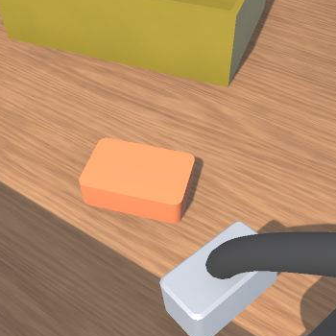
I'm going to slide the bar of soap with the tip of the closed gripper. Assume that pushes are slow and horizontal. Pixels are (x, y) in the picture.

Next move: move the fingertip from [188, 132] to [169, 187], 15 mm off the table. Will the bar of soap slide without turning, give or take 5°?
No
